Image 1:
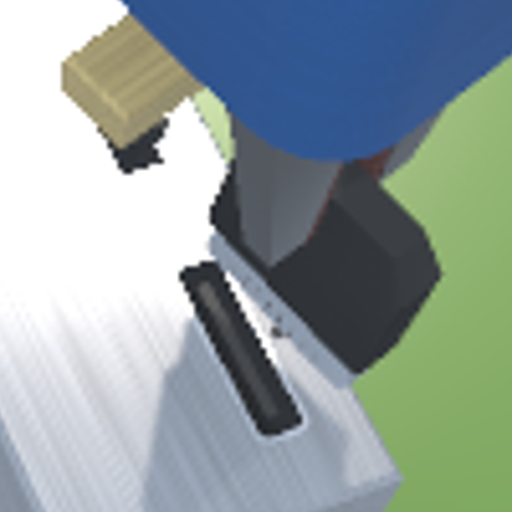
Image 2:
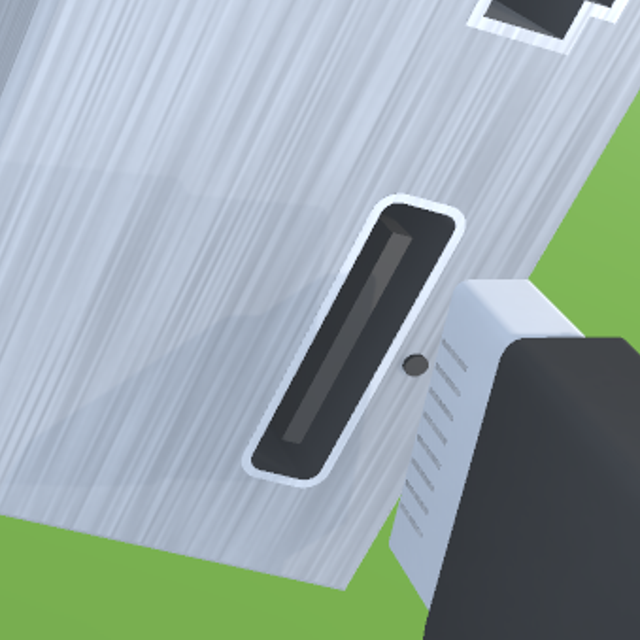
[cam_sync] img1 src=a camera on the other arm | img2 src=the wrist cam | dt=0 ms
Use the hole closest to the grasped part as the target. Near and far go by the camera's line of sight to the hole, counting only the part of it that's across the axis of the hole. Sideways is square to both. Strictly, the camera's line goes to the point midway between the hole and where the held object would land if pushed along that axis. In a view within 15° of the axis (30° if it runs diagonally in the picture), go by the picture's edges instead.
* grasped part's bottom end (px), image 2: (455, 420)
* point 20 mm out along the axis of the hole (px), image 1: (268, 277)
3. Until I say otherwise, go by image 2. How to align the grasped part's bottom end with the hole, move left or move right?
left
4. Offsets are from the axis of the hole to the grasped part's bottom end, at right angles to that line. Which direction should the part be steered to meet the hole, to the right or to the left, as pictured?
It should be steered to the left.
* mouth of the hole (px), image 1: (238, 346)
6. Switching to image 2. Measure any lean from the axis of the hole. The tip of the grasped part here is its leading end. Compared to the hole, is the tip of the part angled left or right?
Right.
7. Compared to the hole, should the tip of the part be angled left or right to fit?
Left.
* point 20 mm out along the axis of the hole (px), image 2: (480, 513)
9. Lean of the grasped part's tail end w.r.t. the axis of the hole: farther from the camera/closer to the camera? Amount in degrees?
farther, 1°
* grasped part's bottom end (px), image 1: (285, 308)
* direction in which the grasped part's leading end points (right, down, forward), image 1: [-0.07, 0.52, 0.85]
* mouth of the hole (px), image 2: (349, 347)
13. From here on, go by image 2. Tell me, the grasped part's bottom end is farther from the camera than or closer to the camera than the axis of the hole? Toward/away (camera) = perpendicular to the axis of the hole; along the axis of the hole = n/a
farther
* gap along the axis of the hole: 8 mm
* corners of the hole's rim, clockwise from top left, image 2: (387, 198), (461, 218), (314, 482), (245, 466)
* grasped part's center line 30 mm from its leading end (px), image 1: (340, 205)
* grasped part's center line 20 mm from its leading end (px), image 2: (612, 623)
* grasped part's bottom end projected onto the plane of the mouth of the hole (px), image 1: (273, 334)
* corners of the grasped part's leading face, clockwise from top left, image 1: (202, 248), (234, 225), (370, 368), (338, 394)
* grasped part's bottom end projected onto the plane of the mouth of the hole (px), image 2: (406, 362)
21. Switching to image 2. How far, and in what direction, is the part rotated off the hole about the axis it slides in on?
17 degrees counterclockwise
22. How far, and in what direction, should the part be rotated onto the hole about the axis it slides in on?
17 degrees clockwise
